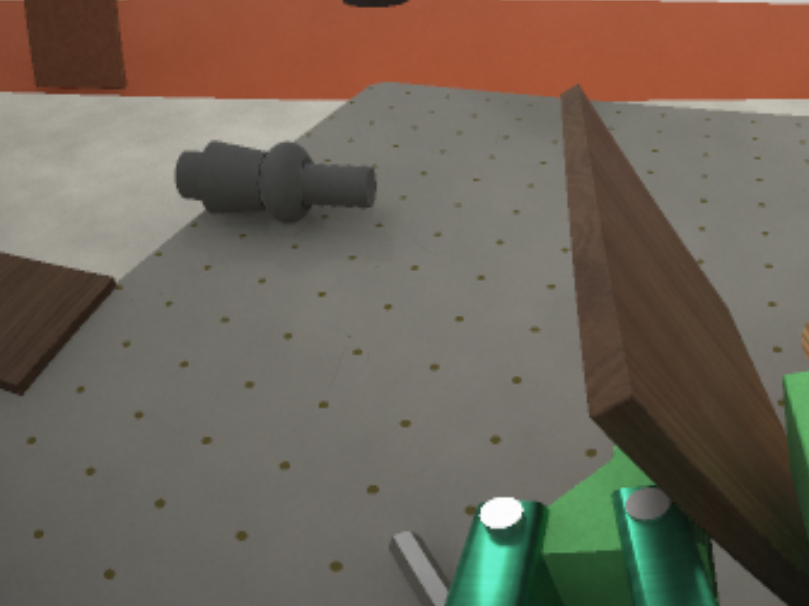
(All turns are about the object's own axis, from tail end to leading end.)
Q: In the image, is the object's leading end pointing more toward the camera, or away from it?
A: away
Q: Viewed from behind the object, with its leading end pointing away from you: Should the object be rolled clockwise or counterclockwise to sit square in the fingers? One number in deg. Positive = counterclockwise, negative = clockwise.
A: -23
